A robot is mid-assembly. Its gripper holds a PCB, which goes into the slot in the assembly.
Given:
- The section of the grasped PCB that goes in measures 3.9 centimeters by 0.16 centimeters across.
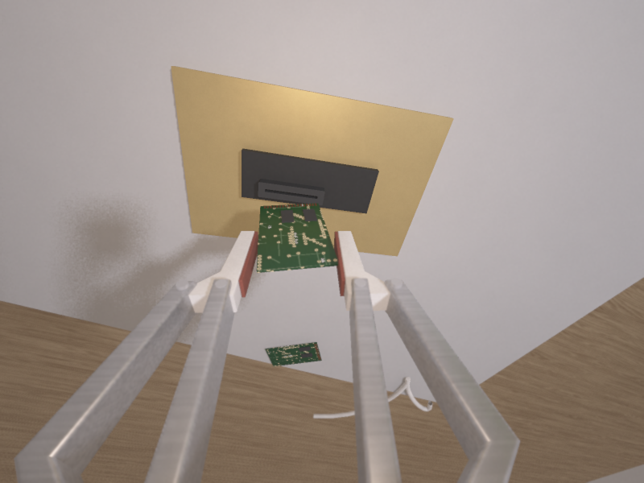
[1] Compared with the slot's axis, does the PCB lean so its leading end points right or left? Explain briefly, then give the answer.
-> Leading end at (289, 205)
50 mm back along its center line: (295, 248)
If it were straight, that would be at (283, 248)
The difference has a component of 12.3 px right
At about 1.93 px/mm, that's 12.3 / 1.93 = 6.4 mm
Its tail end leans asin(6.4 / 50) = 7° that way, so its leading end points left
Final answer: Left
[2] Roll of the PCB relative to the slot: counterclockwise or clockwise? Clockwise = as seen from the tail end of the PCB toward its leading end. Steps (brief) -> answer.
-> Across its leading end, its midline runs from (260, 206) to (318, 204)
Matched to the slot, that would run from (260, 203) to (317, 207)
So it's rolled about 8° counterclockwise
Final answer: Counterclockwise
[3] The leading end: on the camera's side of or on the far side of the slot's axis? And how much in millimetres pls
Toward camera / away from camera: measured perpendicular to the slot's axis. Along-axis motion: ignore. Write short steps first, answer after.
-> Leading end at (289, 205), slot at (291, 194)
Gap along the axis ≈ 22.5 mm
Pushed straight in, it lands at (291, 191)
Its miss has a component of 2.1 px towards the camera
Scale that way ≈ 1.23 px/mm
Offset = 2.1 / 1.23 = 1.7 mm
Final answer: Camera's side, 1.7 mm
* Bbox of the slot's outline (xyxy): [264, 189, 317, 198]
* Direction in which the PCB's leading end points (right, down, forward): [-0.16, -0.56, 0.81]
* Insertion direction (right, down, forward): [-0.04, -0.56, 0.83]
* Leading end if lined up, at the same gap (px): (289, 207)
